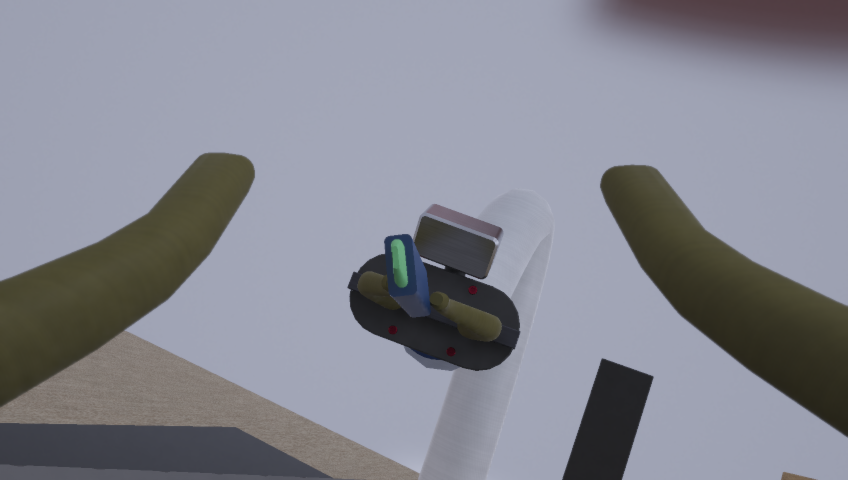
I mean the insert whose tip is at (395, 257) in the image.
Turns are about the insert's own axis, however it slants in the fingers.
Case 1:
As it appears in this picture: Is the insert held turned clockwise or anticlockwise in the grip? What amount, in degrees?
Anticlockwise, 26°
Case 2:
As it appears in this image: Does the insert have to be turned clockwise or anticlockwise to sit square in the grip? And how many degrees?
Clockwise, 26°
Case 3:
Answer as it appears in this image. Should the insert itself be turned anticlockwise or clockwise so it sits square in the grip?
Clockwise
